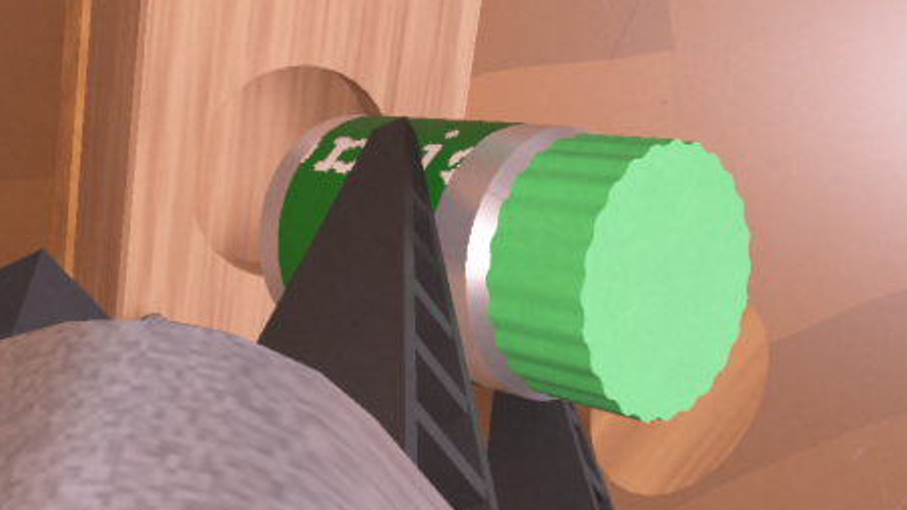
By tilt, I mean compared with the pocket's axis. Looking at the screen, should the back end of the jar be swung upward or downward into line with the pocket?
downward
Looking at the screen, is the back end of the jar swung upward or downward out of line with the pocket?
upward
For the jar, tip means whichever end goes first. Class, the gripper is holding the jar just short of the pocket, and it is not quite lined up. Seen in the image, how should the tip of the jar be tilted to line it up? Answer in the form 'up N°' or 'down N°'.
up 9.2°
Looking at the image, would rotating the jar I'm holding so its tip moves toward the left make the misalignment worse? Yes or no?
Yes
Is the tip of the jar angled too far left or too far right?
Too far left
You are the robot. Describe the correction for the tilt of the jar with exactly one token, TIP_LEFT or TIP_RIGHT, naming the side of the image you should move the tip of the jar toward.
TIP_RIGHT
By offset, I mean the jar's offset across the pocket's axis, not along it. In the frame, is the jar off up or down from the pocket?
up
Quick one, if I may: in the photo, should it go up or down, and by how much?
Down, 1.9 mm
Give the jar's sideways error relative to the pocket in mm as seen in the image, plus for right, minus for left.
-6.7 mm
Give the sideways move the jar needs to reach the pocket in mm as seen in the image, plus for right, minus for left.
+6.7 mm
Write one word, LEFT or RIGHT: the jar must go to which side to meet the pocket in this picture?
RIGHT
